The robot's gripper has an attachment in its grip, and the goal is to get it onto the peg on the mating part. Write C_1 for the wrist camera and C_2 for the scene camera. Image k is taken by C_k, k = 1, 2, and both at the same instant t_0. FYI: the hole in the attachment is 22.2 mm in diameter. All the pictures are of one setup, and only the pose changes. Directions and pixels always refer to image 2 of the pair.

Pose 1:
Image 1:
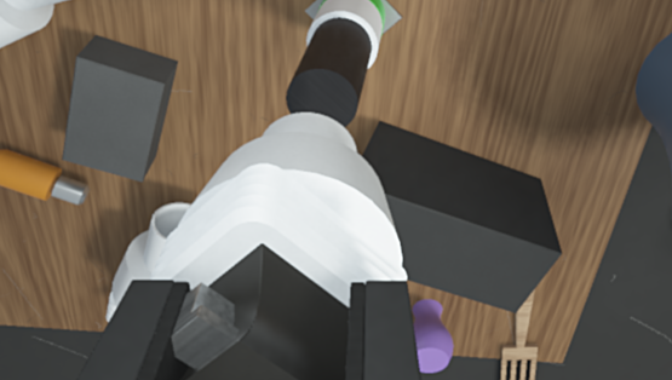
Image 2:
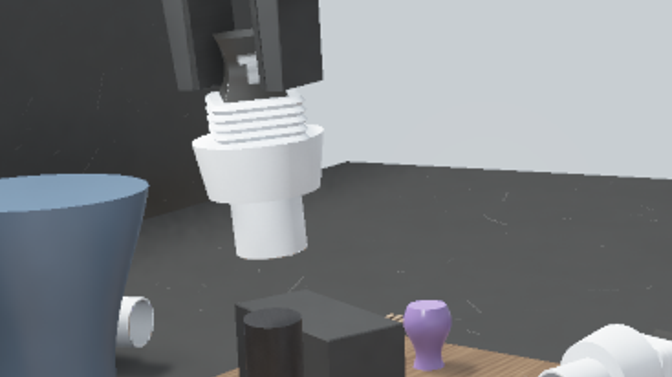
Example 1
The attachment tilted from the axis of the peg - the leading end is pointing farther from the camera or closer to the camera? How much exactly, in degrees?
Closer, 3 degrees

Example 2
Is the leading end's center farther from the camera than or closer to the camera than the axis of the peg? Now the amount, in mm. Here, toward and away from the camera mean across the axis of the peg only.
Farther, 2.1 mm
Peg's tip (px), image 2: (272, 317)

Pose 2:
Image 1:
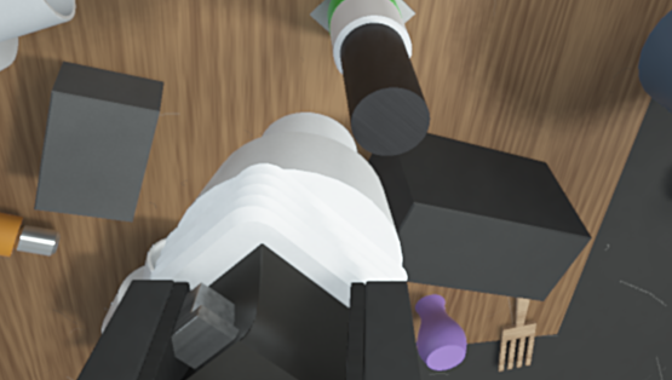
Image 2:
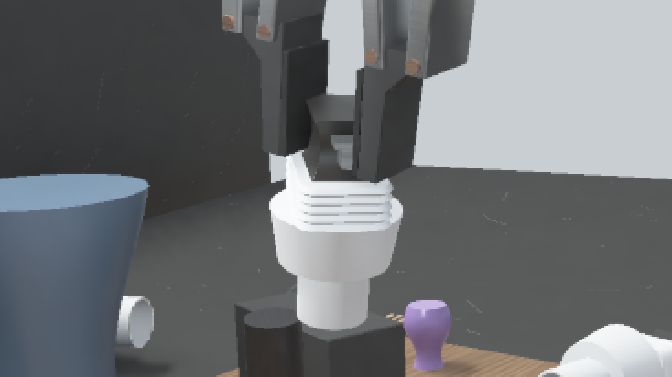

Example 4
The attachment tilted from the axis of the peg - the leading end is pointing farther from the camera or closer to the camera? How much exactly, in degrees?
Farther, 6 degrees

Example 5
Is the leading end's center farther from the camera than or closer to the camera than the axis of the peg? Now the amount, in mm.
Closer, 7.9 mm
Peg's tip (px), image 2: (272, 317)

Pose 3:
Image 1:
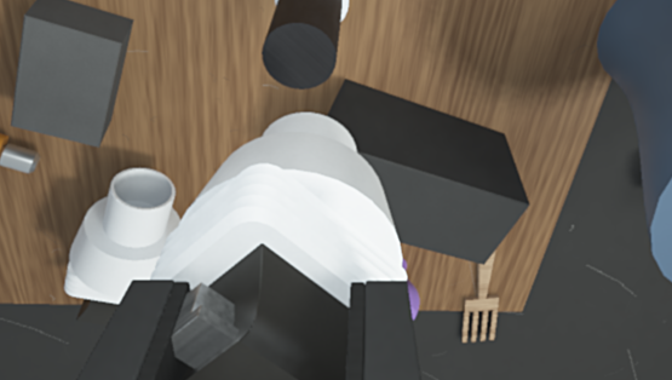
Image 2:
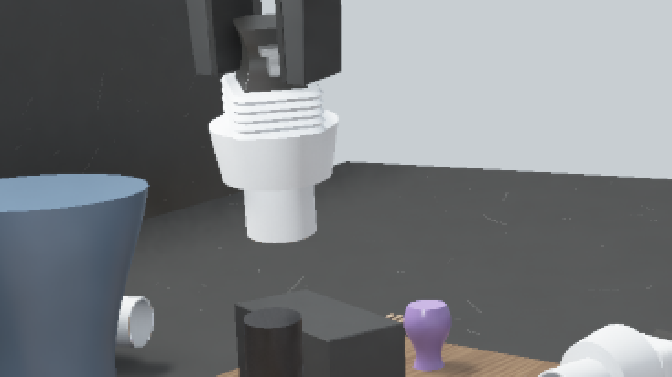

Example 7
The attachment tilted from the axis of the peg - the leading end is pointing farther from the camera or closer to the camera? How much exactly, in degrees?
Farther, 3 degrees

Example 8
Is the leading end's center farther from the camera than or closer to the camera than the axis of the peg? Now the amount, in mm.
Farther, 13.3 mm
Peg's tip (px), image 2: (272, 317)

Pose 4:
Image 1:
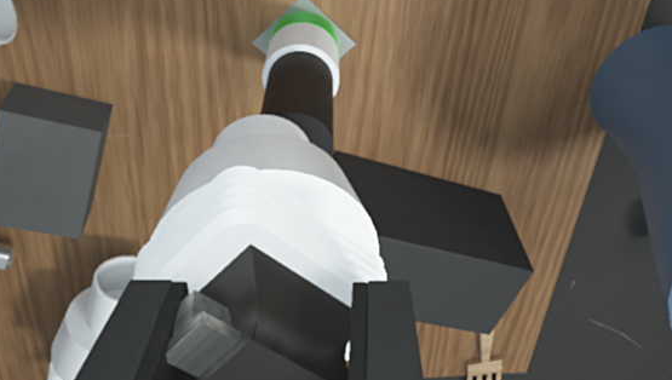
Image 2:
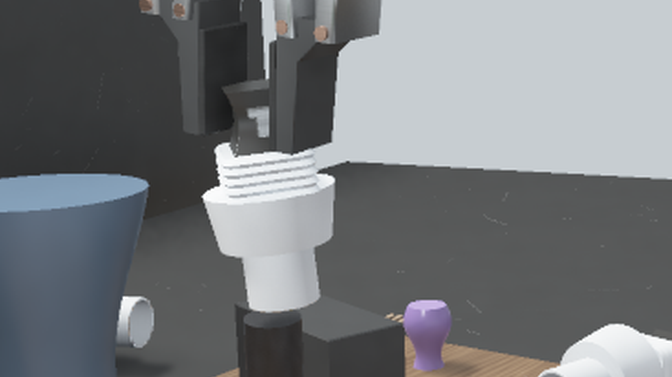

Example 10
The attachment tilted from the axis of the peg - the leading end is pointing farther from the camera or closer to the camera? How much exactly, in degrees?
Closer, 4 degrees

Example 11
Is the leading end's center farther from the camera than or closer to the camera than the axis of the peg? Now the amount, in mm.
Closer, 6.2 mm
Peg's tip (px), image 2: (272, 317)

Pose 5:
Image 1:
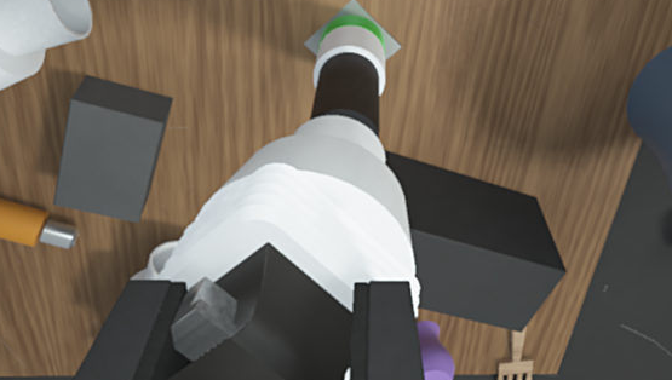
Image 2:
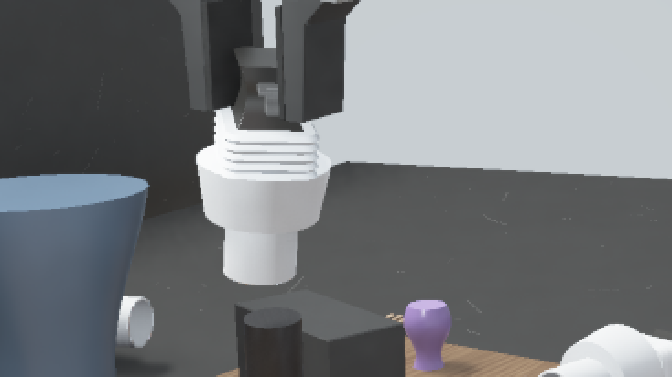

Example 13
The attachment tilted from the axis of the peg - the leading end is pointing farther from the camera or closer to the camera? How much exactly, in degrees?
Farther, 4 degrees

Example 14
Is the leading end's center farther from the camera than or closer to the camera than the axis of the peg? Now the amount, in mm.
Closer, 5.1 mm
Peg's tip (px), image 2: (272, 317)
